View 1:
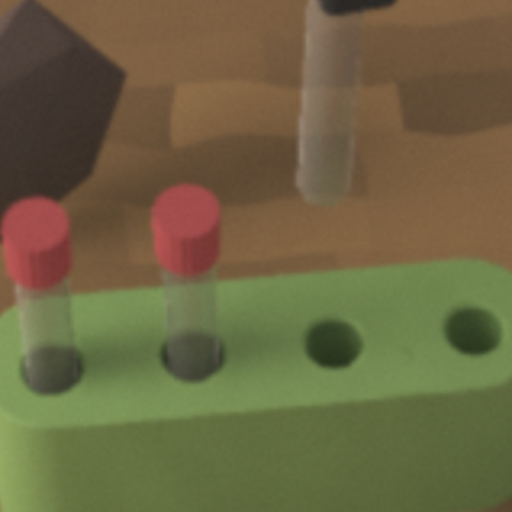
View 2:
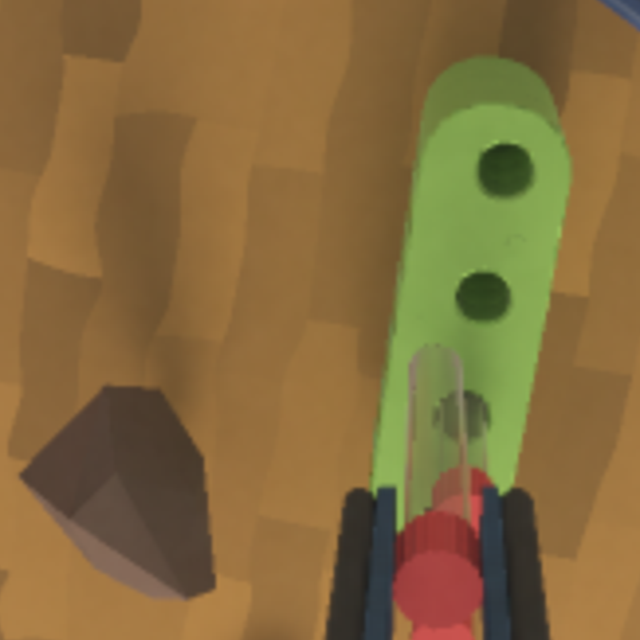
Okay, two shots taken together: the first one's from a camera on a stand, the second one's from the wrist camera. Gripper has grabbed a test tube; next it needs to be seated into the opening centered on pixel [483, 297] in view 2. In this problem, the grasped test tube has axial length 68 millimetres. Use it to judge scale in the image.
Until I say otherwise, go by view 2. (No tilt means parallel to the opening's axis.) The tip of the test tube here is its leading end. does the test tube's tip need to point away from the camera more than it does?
no

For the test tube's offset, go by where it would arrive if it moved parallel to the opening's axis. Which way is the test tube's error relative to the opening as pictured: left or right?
Left

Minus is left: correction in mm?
7.9 mm
